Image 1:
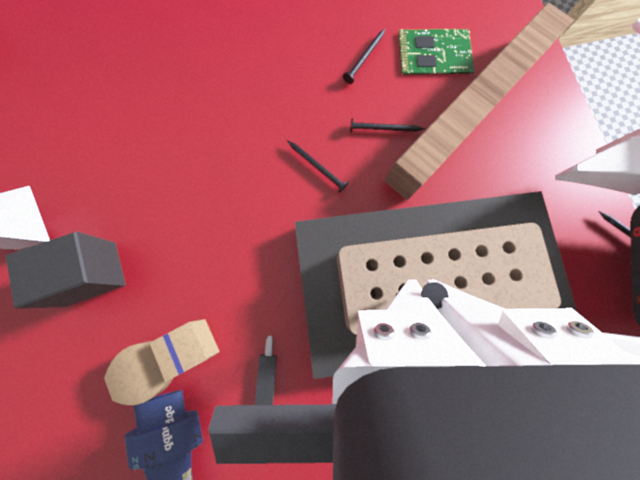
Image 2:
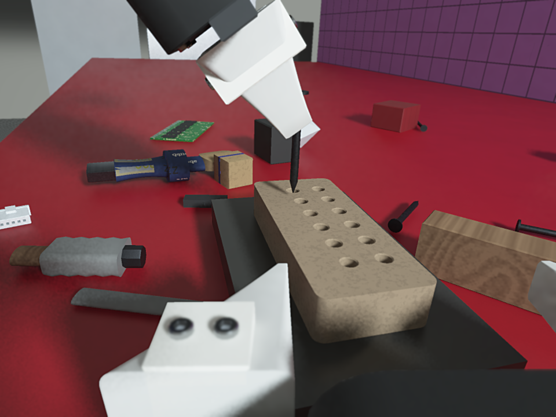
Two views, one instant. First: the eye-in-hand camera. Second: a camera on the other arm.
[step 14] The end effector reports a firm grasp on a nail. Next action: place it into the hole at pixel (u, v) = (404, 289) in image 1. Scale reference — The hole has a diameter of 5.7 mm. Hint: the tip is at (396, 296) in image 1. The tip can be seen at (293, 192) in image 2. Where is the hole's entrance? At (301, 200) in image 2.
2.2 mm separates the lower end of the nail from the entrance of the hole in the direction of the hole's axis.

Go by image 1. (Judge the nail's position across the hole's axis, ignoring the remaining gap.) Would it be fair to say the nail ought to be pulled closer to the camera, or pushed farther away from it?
pushed

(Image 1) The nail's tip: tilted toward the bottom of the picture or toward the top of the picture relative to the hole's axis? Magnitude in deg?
0°

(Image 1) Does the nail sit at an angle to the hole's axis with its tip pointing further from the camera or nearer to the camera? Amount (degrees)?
0°

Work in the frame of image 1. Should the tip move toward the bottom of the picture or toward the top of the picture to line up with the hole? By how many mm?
Up, 3 mm

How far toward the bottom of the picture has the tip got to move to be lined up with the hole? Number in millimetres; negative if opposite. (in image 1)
-3
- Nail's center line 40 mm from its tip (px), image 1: (429, 295)
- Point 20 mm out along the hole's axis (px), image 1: (419, 288)
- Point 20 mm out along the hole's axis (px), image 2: (304, 158)
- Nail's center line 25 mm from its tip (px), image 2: (296, 139)
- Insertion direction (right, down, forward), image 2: [-0.04, 0.91, 0.41]
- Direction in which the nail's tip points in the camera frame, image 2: [-0.04, 0.91, 0.41]
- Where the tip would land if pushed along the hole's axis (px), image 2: (292, 197)
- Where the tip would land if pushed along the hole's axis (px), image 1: (394, 296)
